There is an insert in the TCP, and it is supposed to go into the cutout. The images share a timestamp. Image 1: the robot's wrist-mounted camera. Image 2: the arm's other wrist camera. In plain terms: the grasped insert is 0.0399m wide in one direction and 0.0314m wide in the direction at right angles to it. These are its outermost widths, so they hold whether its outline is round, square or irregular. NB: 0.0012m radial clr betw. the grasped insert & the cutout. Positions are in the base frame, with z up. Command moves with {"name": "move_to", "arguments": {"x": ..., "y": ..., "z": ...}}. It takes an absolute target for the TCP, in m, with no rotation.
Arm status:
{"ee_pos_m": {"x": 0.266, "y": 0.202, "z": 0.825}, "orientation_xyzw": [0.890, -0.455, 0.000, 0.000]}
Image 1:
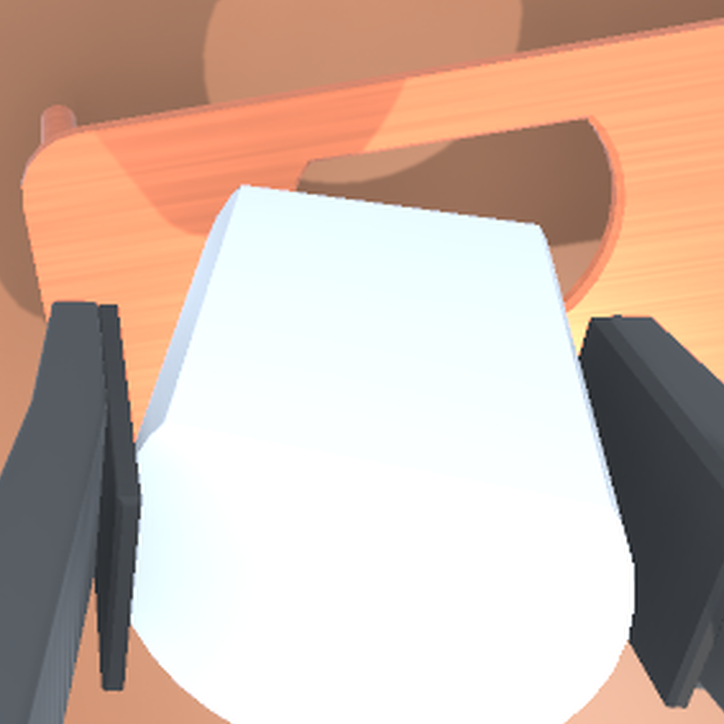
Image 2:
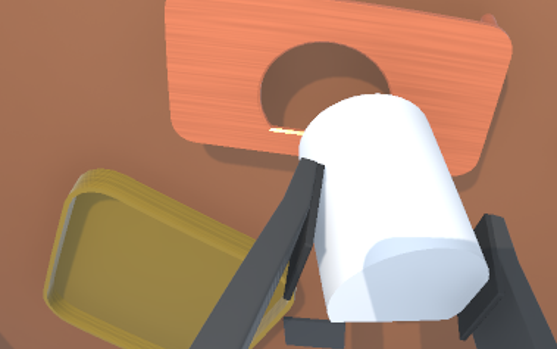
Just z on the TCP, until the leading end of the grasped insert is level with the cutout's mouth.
{"name": "move_to", "arguments": {"x": 0.266, "y": 0.202, "z": 0.809}}

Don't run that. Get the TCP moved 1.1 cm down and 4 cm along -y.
{"name": "move_to", "arguments": {"x": 0.266, "y": 0.162, "z": 0.814}}
